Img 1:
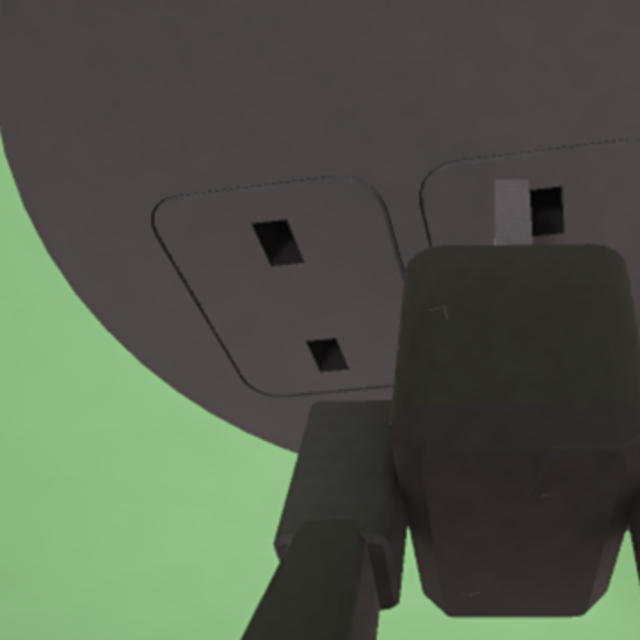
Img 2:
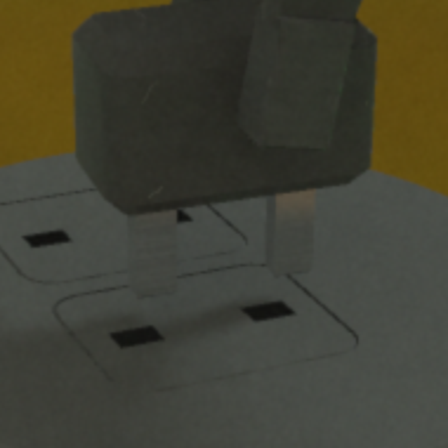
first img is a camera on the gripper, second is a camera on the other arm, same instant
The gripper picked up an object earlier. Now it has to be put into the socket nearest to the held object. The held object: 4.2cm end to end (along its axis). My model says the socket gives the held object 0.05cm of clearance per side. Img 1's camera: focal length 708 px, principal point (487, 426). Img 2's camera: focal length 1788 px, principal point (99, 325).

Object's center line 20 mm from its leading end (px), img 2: (222, 160)
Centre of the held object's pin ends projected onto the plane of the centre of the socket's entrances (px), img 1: (509, 251)
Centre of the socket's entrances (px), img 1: (549, 277)
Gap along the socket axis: 3.8 mm
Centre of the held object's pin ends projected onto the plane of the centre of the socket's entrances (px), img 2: (220, 302)
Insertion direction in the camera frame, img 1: [-0.01, -0.78, 0.62]

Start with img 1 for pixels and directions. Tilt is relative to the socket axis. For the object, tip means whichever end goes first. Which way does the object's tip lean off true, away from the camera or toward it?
Toward

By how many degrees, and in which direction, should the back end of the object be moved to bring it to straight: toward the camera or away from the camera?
2.1°, toward the camera

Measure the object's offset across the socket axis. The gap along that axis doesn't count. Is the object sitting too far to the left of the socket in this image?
Yes

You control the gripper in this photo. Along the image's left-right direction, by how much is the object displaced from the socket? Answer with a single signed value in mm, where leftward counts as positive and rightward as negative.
+5.4 mm
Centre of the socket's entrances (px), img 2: (203, 323)

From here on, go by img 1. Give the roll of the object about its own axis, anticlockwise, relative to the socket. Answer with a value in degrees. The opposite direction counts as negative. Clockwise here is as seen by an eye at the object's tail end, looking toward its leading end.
-6.8
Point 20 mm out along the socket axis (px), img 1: (559, 381)
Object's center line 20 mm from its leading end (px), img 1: (513, 382)
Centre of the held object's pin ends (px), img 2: (221, 280)

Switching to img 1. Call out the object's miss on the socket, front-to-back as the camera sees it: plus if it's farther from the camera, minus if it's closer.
-5.3 mm

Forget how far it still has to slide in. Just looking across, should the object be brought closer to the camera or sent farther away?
farther away
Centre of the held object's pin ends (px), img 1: (509, 268)
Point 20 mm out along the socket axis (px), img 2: (208, 202)

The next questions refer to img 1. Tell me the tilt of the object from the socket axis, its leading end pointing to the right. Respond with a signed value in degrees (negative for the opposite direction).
+0.5

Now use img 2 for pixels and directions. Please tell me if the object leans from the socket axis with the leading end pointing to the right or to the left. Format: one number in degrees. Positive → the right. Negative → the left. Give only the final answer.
+2.1

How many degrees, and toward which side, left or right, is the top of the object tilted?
2.1 degrees, left
